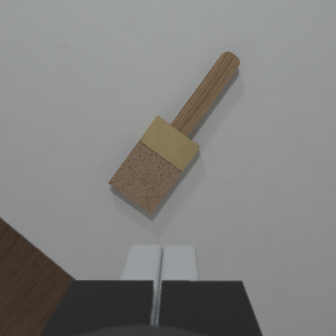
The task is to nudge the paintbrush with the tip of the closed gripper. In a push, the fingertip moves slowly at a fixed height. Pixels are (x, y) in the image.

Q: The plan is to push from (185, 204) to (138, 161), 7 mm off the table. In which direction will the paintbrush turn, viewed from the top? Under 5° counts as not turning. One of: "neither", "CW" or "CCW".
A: CW
